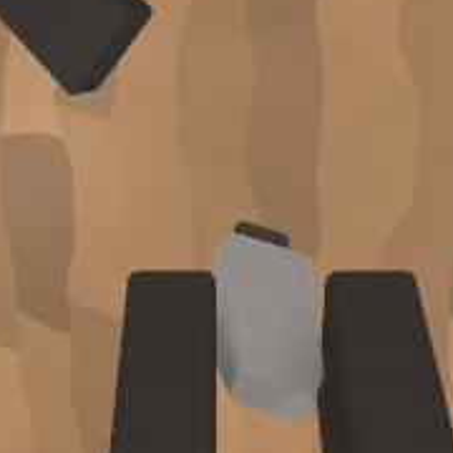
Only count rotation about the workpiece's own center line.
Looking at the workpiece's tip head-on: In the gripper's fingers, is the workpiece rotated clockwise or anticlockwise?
anticlockwise
